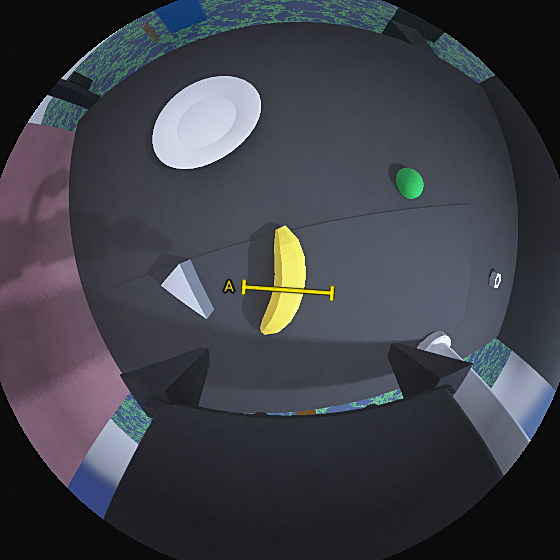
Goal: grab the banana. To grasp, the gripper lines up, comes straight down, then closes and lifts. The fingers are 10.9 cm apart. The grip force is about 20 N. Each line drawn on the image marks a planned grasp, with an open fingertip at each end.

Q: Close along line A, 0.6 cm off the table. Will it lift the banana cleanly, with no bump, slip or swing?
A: Yes.
